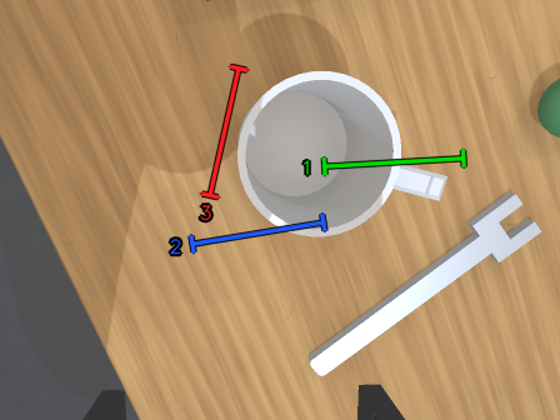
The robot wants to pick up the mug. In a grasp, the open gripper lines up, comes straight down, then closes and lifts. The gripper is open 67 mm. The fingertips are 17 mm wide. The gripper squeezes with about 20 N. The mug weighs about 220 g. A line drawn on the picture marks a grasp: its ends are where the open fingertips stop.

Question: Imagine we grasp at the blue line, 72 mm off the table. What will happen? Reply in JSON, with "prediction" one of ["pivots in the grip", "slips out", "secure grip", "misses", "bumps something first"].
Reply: {"prediction": "bumps something first"}
